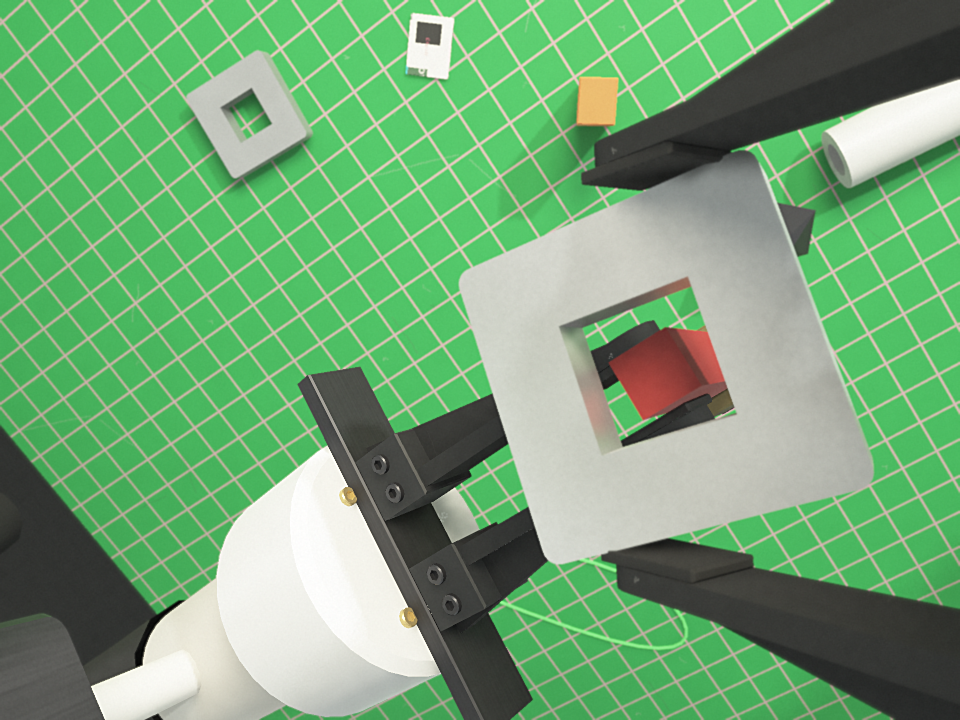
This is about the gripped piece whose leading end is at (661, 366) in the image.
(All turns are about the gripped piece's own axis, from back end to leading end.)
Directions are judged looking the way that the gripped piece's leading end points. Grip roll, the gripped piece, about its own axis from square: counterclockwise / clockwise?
counterclockwise
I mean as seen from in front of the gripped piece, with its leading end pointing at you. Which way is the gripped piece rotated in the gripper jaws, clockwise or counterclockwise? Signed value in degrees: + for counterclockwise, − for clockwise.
-16
